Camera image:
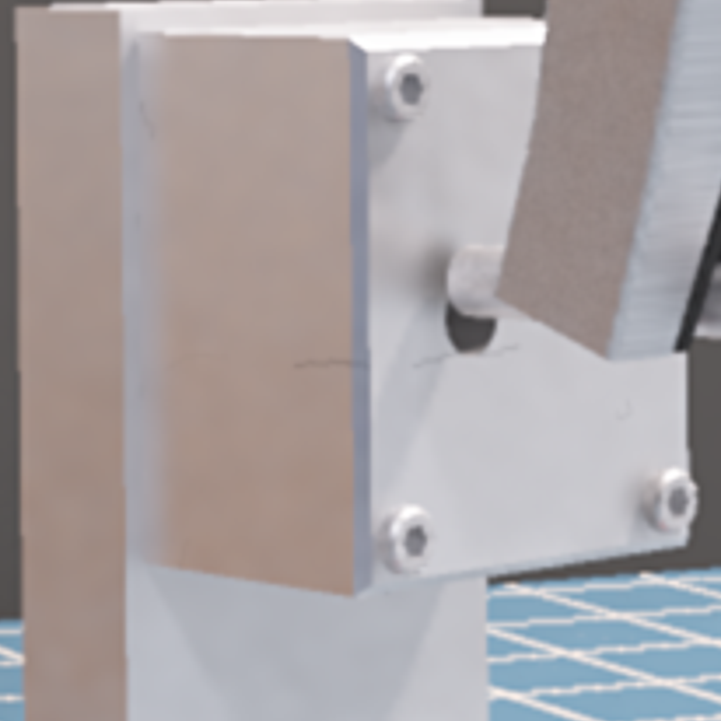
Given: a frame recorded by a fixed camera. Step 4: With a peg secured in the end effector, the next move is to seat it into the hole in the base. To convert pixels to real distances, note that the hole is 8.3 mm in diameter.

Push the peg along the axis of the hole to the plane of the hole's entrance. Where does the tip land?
(454, 278)
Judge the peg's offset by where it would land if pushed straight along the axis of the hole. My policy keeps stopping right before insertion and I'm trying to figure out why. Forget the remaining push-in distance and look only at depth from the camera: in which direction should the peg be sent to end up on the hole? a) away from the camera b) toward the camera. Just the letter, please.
a
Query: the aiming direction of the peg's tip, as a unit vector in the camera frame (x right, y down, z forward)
[-0.61, 0.00, 0.79]
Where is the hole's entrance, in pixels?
(471, 317)
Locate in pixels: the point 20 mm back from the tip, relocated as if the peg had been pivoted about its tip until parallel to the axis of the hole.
(625, 292)
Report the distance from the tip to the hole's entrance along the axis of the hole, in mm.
2.2
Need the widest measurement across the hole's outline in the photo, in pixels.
80
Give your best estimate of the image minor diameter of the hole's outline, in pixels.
53
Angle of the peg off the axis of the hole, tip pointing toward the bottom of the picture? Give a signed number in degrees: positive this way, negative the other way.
0
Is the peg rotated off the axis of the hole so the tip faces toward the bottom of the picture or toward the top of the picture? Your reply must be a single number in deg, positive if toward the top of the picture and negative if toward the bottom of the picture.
0
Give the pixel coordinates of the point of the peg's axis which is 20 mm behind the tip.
(625, 292)
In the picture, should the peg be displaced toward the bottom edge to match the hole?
Yes
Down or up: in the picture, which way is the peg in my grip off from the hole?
up
